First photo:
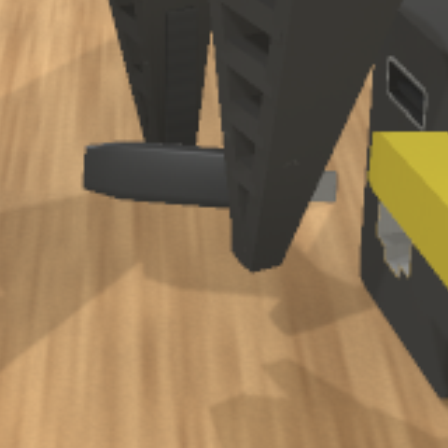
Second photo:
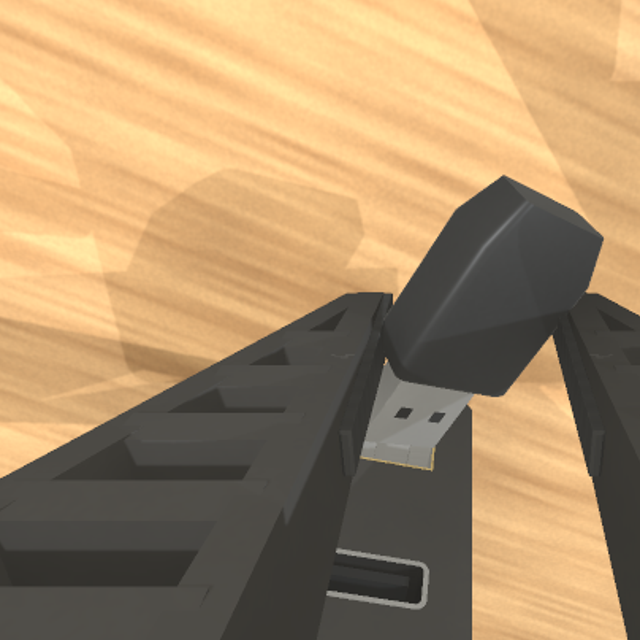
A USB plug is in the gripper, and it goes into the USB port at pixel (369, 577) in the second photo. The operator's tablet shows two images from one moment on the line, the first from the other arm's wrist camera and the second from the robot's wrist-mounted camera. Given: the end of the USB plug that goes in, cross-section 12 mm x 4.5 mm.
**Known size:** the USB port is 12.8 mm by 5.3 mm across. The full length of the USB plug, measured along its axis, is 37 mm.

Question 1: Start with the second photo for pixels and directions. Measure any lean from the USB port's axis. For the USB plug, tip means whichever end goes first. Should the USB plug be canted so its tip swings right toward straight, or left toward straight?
Right
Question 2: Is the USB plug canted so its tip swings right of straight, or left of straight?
Left
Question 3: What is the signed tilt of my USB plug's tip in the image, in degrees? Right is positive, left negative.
-20.4°
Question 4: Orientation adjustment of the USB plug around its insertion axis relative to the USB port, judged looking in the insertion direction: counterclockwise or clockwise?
clockwise
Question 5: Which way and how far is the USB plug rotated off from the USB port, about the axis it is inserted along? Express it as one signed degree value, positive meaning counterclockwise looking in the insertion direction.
+29.0°
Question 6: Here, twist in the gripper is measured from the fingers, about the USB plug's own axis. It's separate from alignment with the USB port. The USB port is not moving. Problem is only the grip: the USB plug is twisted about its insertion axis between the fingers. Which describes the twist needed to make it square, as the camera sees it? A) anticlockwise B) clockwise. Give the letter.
B
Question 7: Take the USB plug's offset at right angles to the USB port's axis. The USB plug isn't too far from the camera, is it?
Yes, it is.
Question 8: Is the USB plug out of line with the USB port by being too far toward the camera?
No
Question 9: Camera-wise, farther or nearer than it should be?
Farther
